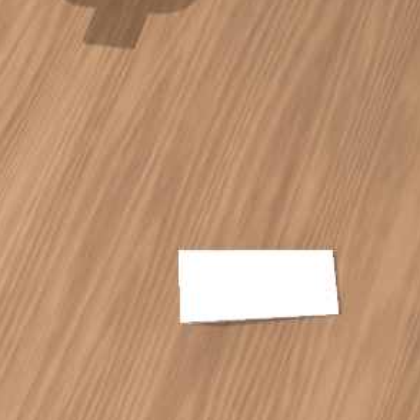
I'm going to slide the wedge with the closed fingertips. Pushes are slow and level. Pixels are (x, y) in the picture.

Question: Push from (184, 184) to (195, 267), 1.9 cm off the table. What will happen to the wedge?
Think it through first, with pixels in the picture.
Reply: In the picture, it goes mostly down.
The center of mass is at (241, 286).
The push's line passes left of the center of mass.
Pushing down, left of the center of mass, turns it counterclockwise.
Answer: It slides, and turns counterclockwise by about 20° (seen from above).
